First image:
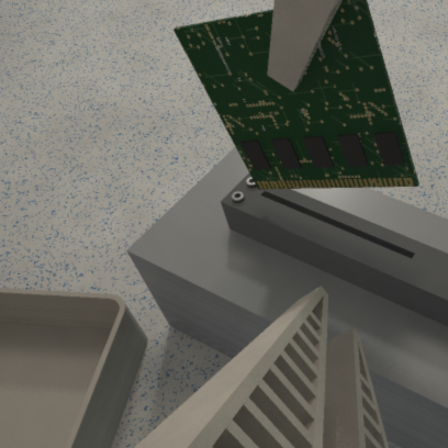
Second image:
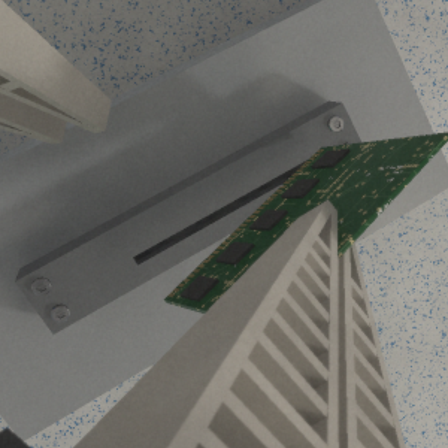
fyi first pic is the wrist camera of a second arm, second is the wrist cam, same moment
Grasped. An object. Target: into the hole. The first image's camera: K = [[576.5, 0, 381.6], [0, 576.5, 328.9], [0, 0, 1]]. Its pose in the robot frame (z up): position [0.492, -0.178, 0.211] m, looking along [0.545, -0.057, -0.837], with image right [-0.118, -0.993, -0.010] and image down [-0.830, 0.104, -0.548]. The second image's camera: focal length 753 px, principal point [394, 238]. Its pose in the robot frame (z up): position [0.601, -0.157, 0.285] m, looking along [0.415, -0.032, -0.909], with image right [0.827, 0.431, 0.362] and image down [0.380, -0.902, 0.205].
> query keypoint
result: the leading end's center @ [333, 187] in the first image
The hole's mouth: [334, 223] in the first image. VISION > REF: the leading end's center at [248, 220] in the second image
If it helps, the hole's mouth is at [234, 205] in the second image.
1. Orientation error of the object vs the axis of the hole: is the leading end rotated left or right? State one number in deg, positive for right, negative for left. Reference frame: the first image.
15
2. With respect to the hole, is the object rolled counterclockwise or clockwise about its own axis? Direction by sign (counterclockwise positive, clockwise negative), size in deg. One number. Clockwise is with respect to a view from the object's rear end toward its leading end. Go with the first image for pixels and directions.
10
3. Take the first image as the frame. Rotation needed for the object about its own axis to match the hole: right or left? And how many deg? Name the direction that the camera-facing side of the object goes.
Left, 10°
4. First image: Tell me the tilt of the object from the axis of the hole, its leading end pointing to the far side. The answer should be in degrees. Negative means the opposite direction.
-11
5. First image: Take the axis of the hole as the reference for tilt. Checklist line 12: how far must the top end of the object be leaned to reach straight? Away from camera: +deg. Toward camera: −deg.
-11°
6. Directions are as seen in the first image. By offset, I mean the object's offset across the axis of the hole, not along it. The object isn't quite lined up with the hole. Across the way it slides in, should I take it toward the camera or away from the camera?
toward
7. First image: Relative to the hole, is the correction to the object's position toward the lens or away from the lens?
Toward the lens
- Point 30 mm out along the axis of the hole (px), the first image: [328, 164]
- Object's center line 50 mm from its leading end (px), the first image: [279, 58]
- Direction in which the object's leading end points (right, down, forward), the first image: [0.28, 0.64, 0.71]
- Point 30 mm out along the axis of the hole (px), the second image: [252, 222]
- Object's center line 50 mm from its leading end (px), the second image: [335, 223]
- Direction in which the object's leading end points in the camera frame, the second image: [-0.60, -0.03, 0.80]
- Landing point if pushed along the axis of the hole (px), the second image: [238, 210]
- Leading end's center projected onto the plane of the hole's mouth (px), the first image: [336, 219]
